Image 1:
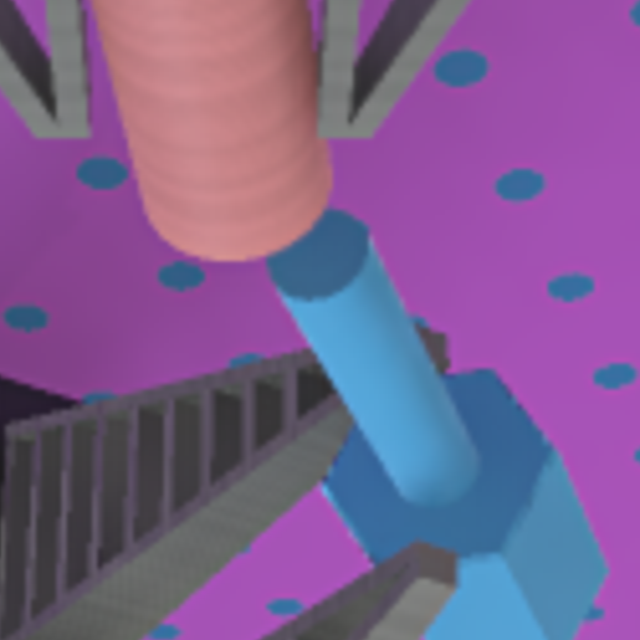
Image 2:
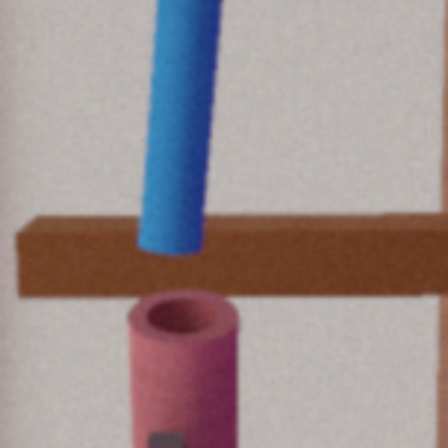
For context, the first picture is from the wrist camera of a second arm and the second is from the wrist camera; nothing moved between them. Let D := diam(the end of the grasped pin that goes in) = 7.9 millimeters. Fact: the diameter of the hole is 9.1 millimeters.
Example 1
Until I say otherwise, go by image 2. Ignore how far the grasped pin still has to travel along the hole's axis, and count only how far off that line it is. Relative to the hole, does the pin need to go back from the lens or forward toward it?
Forward toward the lens, 5.2 mm.

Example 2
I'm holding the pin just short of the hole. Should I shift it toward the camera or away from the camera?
I should shift it toward the camera.

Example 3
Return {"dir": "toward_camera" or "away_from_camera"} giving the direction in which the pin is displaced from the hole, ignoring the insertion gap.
{"dir": "away_from_camera"}

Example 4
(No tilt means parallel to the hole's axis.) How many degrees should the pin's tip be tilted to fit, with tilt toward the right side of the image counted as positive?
5.4°

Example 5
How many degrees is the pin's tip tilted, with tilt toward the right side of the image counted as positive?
-5.4°

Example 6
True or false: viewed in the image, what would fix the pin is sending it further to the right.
True

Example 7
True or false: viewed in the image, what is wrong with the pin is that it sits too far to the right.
False

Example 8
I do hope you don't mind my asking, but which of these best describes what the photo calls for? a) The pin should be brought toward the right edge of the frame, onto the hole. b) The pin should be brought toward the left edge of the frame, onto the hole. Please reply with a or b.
a

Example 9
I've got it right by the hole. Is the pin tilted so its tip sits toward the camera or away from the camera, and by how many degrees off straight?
Tip toward the camera, 10.8°

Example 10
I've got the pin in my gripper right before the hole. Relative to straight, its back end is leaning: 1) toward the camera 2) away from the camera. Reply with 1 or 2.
2
